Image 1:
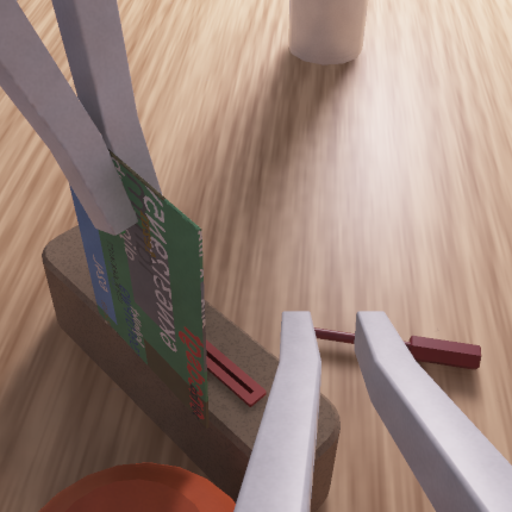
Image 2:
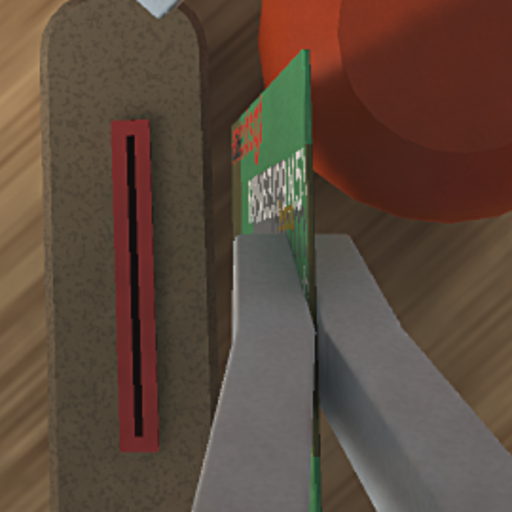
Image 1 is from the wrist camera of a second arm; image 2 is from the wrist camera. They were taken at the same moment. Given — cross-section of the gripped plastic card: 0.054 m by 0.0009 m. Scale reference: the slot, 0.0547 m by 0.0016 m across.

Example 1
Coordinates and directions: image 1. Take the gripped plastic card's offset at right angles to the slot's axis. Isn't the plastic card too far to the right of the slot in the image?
No

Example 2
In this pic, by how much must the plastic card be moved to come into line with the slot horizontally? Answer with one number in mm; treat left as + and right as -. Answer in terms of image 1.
-14.2 mm

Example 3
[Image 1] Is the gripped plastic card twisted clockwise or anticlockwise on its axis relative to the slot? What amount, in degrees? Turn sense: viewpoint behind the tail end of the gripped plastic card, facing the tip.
1° clockwise

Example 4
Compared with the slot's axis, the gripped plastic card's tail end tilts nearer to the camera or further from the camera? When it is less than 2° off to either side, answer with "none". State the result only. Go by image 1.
Nearer

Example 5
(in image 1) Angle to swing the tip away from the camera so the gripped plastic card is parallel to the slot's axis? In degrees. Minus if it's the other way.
-7

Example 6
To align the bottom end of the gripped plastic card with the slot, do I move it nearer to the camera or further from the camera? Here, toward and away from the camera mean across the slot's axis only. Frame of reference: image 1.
Further
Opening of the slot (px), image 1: (193, 341)
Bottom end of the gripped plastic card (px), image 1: (150, 366)
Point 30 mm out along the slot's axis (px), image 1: (189, 276)
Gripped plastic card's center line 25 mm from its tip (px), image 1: (143, 320)
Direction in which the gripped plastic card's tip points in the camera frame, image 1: [-0.01, 0.68, 0.73]
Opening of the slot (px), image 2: (134, 284)
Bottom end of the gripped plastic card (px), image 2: (236, 277)
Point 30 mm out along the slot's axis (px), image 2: (125, 304)
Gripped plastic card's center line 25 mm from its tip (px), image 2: (251, 279)
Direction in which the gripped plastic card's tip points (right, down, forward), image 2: [0.00, 0.16, 0.99]
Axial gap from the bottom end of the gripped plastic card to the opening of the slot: 4.7 mm
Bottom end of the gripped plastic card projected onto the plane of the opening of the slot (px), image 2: (235, 275)
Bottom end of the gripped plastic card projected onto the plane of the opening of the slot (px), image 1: (151, 376)
